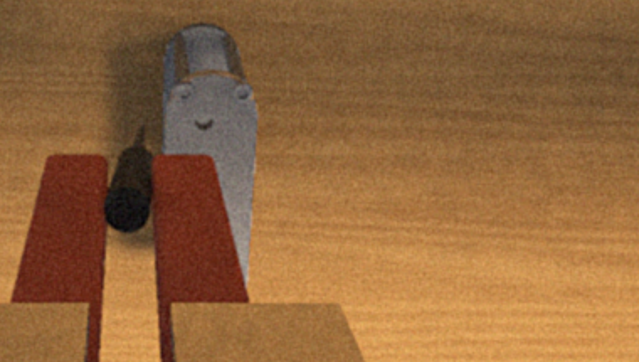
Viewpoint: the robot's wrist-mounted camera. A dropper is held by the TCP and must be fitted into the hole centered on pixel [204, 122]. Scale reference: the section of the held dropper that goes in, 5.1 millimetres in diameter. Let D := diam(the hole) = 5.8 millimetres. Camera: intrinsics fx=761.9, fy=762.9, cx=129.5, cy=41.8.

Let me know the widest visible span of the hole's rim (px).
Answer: 18
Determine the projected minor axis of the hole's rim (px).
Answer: 16
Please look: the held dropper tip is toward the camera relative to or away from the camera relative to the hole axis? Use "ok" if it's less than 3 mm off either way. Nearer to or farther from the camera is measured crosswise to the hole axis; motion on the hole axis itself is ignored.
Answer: Toward
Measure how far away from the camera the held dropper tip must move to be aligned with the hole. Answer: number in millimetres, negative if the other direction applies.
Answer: +4.5
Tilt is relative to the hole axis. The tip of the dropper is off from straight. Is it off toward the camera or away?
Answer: away
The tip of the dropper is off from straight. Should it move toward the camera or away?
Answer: toward
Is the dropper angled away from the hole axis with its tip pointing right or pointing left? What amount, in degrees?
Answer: 0°
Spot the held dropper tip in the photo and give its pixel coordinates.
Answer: (143, 126)
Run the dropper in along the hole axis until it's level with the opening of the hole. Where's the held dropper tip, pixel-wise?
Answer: (143, 112)
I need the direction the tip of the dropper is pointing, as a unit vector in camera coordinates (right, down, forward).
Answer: [0.05, -0.06, 1.00]
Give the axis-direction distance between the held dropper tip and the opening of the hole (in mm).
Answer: 10.3
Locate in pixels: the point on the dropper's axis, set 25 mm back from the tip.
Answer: (140, 141)
